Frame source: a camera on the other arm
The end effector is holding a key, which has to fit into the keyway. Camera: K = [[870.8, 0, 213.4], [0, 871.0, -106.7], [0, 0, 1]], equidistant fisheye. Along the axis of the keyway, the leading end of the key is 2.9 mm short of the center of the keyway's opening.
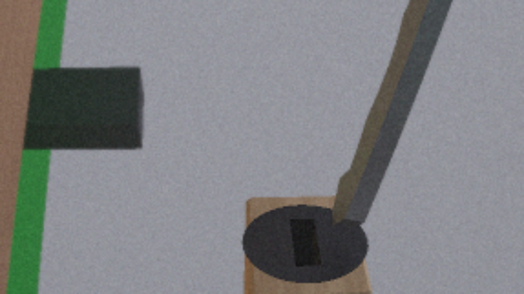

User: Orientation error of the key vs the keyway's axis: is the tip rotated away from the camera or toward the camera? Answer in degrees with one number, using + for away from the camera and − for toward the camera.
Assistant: -3
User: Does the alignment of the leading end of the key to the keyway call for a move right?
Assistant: No
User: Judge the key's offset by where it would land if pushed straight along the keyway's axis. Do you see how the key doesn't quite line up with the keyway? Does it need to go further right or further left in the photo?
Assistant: It needs to go further left.
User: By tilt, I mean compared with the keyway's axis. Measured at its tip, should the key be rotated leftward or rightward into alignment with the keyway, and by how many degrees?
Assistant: Rightward, 14°
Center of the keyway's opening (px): (305, 242)
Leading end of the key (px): (342, 221)
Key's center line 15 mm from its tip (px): (389, 102)
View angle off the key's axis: 56°
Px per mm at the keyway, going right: 9.3
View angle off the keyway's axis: 51°
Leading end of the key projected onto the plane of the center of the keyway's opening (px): (340, 241)
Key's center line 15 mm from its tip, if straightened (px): (353, 100)
